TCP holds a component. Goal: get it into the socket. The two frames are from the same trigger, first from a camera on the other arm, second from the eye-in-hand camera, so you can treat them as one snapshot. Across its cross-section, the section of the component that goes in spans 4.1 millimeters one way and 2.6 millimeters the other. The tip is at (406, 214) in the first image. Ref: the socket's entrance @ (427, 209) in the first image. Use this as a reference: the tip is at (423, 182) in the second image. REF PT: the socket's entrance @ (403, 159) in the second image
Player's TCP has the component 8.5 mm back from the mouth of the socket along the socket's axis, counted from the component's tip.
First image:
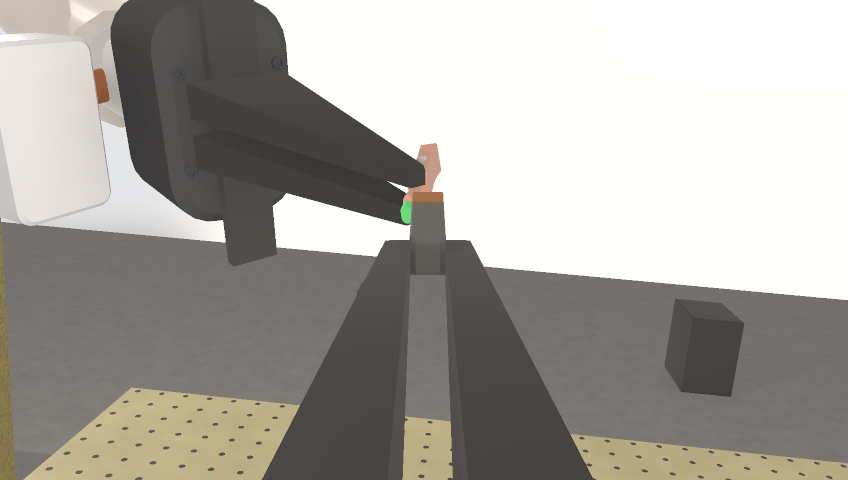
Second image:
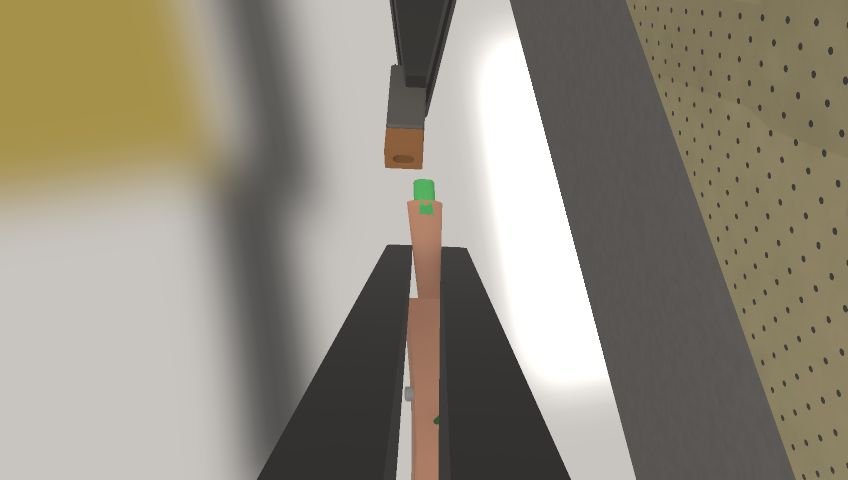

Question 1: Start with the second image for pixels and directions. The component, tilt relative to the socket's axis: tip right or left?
Left
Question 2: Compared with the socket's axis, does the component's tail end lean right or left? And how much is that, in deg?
Right, 5°
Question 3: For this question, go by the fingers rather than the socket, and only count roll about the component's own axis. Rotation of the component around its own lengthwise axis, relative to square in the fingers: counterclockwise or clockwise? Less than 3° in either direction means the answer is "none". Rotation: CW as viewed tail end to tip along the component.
Clockwise
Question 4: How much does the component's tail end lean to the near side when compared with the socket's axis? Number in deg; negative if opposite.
-5
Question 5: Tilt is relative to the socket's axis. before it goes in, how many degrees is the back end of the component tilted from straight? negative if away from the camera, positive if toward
-5°
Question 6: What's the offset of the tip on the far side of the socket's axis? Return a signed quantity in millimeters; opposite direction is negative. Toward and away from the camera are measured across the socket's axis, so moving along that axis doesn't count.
-4.8
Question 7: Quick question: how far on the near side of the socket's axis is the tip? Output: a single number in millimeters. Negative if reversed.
4.8
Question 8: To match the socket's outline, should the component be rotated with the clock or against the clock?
against
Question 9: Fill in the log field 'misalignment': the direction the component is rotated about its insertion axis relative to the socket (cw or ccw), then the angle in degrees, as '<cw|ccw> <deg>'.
cw 9
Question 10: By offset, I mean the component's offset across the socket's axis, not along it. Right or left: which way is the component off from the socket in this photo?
It's off to the right.
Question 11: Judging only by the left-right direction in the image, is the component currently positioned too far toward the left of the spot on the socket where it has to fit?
No
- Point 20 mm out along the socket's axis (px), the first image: (427, 179)
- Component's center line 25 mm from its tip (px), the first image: (418, 187)
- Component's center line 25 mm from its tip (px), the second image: (429, 304)
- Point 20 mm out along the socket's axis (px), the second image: (398, 244)
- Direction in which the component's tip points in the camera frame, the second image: [-0.04, -0.91, 0.41]
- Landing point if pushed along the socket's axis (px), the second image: (425, 147)
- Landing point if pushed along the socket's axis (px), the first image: (405, 229)
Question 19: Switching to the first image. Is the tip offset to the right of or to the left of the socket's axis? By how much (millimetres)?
Left, 4.4 mm
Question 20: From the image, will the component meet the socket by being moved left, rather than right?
No
